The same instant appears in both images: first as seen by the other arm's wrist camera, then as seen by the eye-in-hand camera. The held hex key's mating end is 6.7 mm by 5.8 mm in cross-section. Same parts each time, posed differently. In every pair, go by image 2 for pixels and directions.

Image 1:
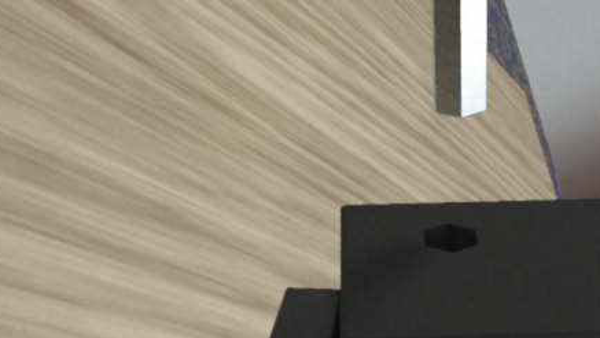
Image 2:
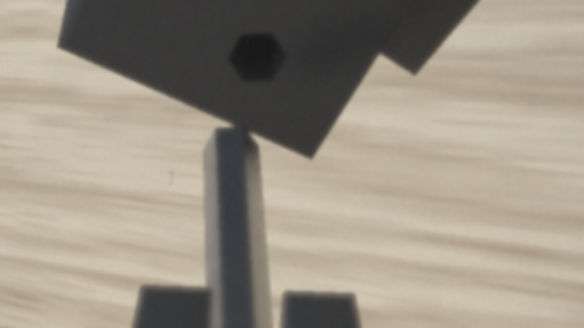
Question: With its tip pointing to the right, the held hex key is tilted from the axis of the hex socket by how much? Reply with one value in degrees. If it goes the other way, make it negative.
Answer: -2
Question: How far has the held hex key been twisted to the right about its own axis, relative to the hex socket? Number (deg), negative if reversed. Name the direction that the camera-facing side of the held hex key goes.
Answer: -1
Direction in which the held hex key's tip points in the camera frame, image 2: [-0.01, -0.68, 0.74]

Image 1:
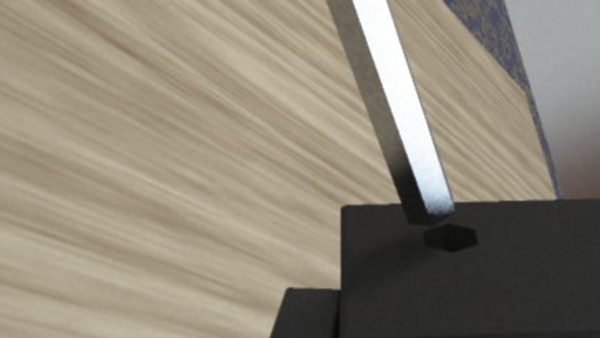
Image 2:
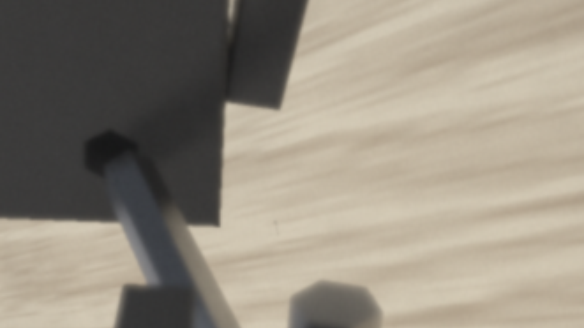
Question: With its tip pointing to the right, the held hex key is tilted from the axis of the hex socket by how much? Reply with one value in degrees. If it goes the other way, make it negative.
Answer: -16
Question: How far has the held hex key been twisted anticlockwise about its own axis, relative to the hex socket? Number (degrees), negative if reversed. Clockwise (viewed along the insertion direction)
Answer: -1
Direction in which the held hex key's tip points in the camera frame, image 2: [-0.27, -0.59, 0.76]

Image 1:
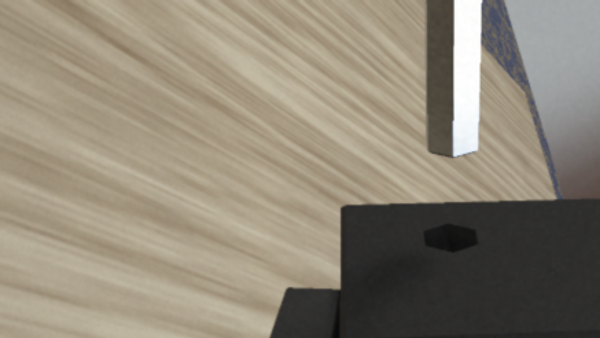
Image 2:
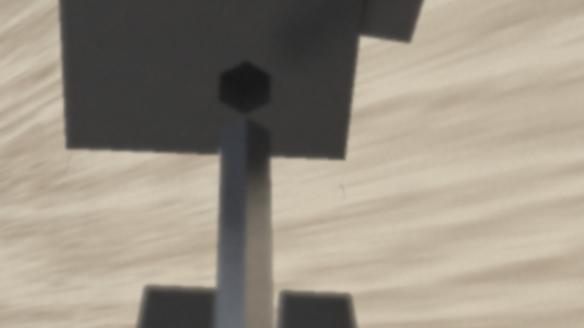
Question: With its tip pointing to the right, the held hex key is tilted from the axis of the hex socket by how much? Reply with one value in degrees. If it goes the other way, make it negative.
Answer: 0
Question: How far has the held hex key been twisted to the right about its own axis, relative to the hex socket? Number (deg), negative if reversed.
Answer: 0
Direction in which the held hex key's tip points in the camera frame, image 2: [0.02, -0.69, 0.72]

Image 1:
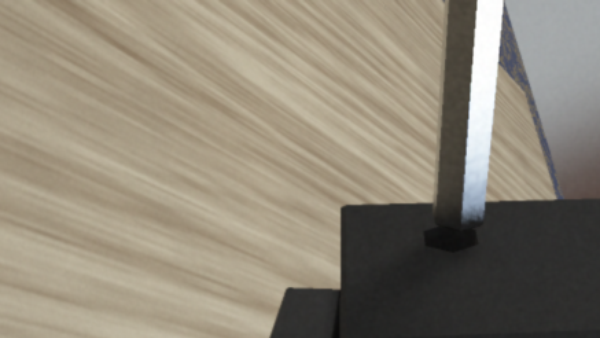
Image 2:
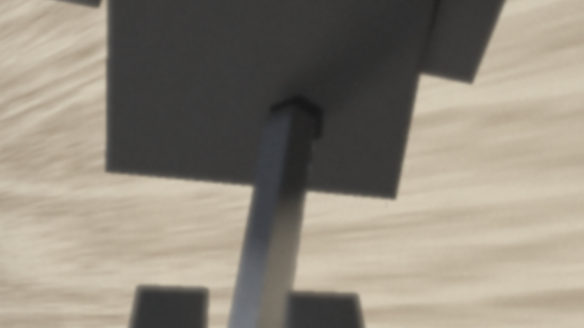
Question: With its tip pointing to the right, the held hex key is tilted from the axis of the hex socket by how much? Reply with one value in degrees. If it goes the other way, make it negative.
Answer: 3
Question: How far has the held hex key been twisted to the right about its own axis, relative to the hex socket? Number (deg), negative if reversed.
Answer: -2
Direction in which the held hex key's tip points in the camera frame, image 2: [0.13, -0.72, 0.68]

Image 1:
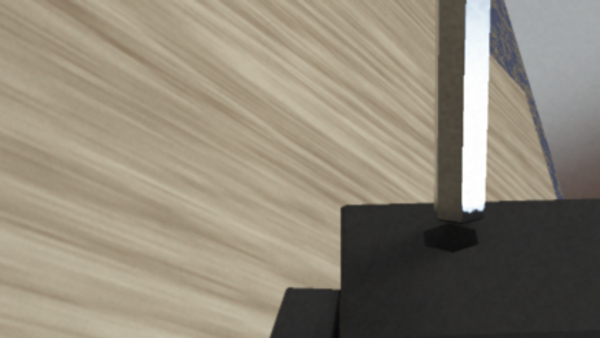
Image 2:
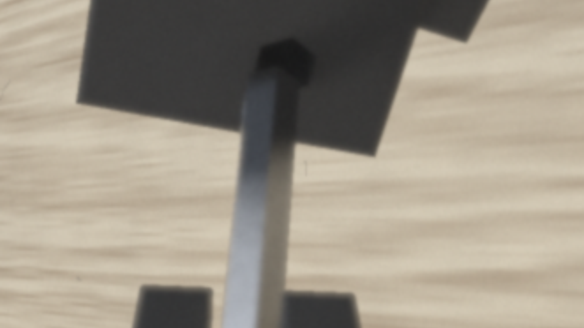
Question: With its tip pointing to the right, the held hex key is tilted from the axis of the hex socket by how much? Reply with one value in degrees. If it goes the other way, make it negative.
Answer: 3
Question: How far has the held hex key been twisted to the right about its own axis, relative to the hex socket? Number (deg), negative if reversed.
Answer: -2
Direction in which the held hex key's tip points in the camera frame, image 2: [0.08, -0.82, 0.57]

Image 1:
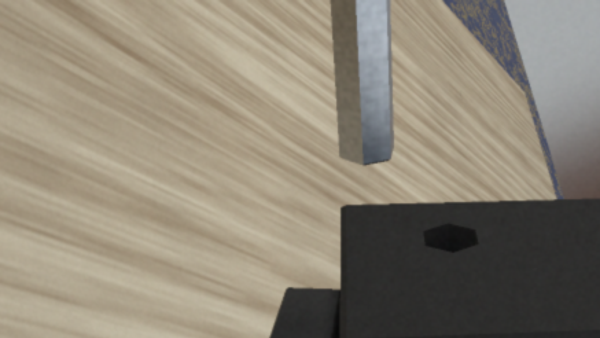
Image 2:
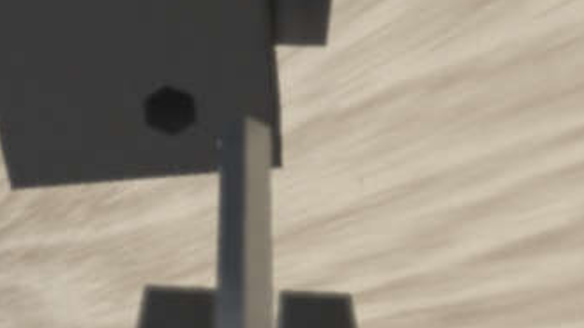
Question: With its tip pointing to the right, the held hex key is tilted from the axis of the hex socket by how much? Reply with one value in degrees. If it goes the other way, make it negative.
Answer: 0
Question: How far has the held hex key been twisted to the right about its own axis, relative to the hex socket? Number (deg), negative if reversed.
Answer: 8
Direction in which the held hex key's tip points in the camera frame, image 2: [0.02, -0.70, 0.72]
